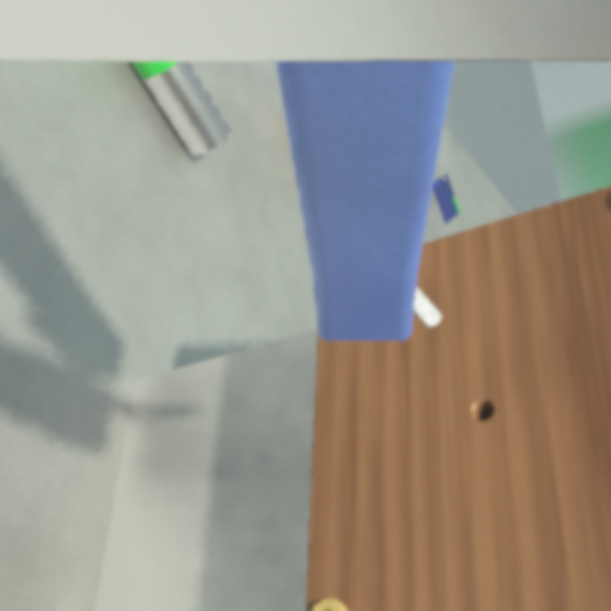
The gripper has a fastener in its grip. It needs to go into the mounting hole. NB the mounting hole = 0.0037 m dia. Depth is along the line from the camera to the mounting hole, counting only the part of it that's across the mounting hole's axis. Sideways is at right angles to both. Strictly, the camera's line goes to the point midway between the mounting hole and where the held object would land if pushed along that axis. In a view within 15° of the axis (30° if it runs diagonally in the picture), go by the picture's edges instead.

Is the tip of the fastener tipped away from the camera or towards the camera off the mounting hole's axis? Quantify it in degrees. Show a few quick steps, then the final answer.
Tip at [432, 318]
10 mm back along its center line: [404, 286]
If it were straight, that would be at [405, 285]
The difference has a component of 0.1 px towards the camera
At about 4.9 px/mm, that's 0.1 / 4.9 = 0.0 mm
Its back end leans asin(0.0 / 10) = 0° that way
Final answer: 0°

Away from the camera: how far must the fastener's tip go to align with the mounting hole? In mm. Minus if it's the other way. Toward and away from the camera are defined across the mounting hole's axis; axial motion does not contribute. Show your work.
Tip at [432, 318], mounting hole at [483, 409]
Gap along the axis ≈ 20.4 mm
Pushed straight in, it lands at [479, 376]
Its miss has a component of 27.7 px away from the camera
Scale that way ≈ 4.9 px/mm
Offset = 27.7 / 4.9 = 5.7 mm
Final answer: -5.7
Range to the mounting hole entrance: 16.1 cm
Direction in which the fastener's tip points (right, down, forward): [0.47, 0.53, 0.70]
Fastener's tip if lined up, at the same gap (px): [434, 353]
